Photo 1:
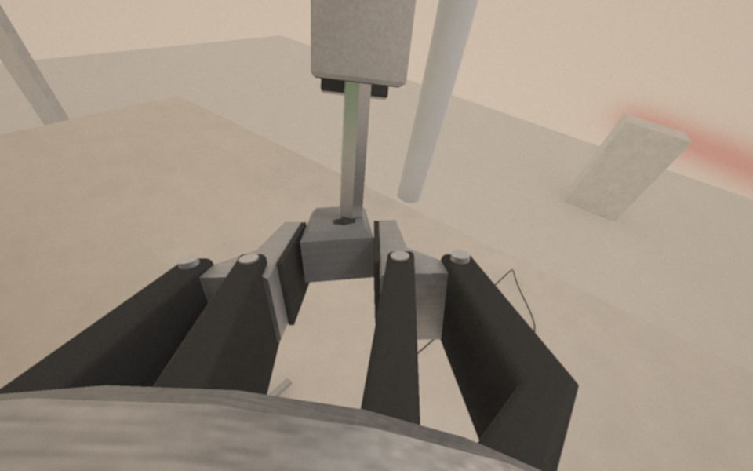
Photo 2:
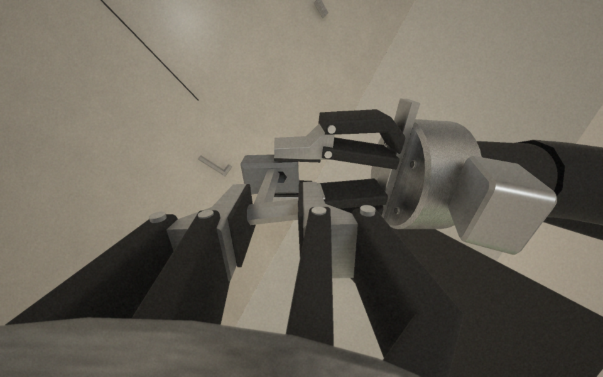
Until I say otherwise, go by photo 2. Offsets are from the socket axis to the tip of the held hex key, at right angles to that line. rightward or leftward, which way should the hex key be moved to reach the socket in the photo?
rightward
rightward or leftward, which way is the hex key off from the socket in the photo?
leftward
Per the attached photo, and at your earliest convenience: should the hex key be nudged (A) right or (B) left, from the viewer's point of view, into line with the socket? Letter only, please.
A
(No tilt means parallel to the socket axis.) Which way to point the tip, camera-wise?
Toward the camera.
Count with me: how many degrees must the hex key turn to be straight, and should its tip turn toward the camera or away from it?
6.3 degrees, toward the camera.
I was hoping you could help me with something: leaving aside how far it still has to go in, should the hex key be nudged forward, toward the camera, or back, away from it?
back
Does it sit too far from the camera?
No.
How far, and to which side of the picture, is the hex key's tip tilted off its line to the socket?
1.6° to the right
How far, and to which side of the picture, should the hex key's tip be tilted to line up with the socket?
1.6° to the left
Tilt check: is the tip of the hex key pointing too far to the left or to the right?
right
